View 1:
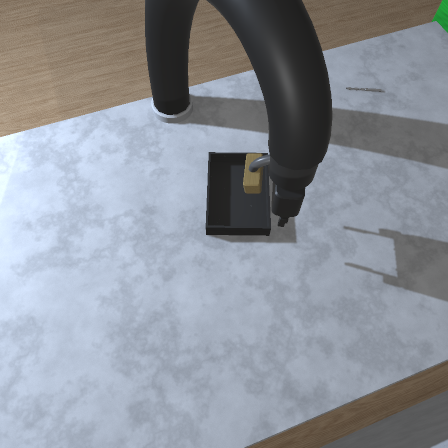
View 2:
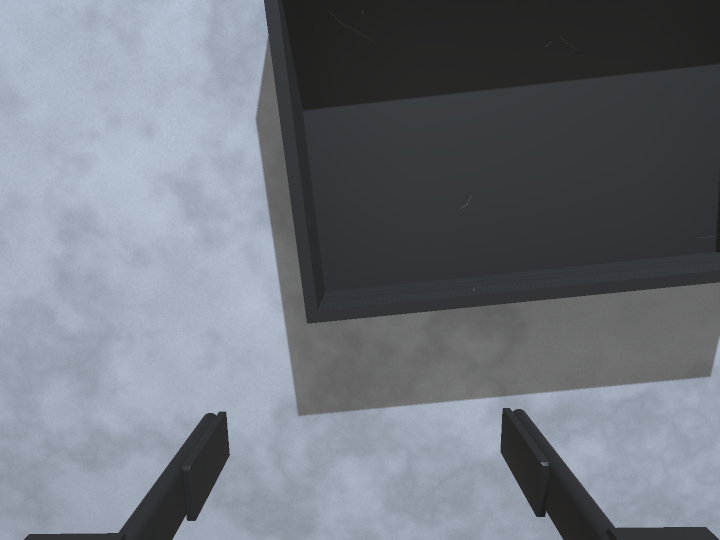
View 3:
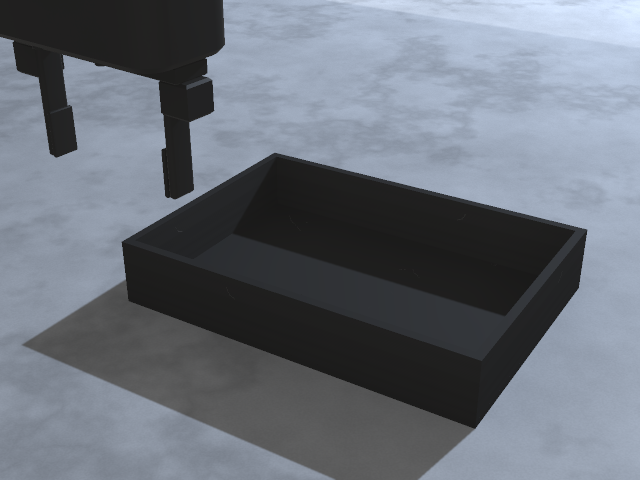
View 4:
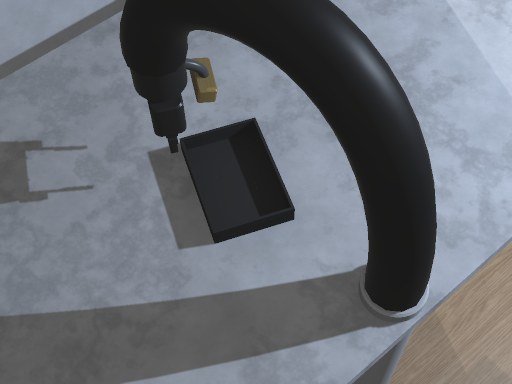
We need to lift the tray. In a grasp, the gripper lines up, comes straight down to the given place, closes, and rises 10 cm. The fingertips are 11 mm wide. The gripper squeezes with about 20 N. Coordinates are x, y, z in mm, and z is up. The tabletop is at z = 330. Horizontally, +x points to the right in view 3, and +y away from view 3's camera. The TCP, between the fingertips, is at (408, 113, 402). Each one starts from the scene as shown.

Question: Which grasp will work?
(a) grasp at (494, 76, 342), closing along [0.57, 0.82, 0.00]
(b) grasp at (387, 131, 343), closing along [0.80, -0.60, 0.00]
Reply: (a)
